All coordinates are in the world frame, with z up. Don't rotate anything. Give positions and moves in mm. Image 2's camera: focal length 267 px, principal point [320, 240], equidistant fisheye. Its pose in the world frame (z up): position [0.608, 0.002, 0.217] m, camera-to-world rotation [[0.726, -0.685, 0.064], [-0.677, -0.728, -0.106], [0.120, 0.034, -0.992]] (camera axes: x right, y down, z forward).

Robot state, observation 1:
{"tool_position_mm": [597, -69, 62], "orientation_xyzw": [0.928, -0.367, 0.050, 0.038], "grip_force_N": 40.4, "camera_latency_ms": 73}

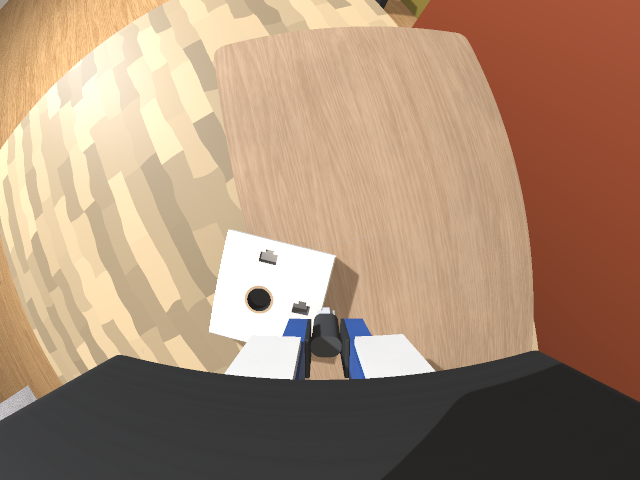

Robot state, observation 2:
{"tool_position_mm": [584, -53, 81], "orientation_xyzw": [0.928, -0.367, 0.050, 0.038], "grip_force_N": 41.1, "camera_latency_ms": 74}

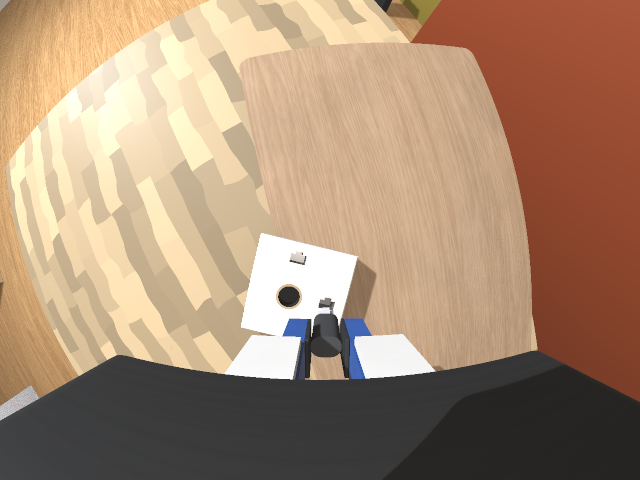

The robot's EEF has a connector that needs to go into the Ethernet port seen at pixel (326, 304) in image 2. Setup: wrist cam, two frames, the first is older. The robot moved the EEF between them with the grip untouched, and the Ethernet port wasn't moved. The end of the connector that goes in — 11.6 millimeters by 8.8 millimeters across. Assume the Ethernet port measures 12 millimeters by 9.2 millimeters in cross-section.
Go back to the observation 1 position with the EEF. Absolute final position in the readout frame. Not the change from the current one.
[597, -69, 62]

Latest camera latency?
74 ms

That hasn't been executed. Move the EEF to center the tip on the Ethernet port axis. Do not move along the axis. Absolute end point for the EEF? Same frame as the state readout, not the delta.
[587, -55, 81]
